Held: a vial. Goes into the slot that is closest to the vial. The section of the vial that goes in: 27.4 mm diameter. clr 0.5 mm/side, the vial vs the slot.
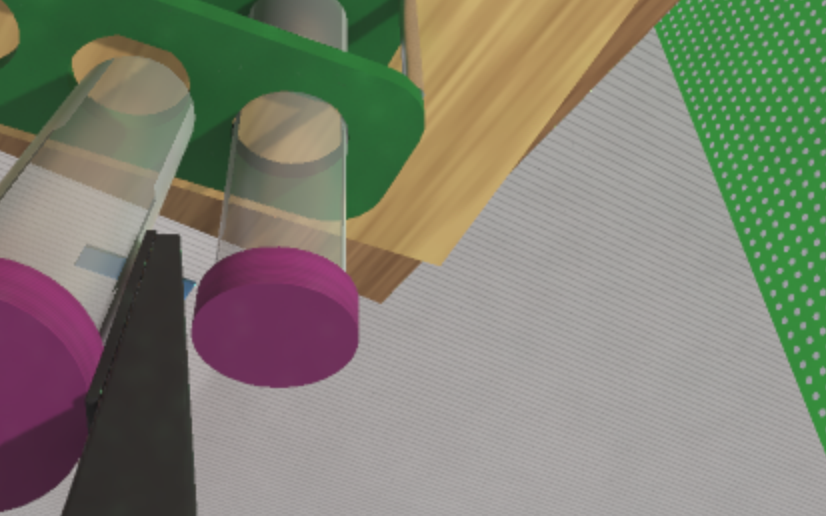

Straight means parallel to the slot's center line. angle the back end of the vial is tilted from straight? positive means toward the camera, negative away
+20°
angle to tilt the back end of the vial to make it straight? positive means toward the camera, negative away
-20°
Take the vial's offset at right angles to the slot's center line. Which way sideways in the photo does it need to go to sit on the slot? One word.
left
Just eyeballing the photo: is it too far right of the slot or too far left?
It's too far right.
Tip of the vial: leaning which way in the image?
Right
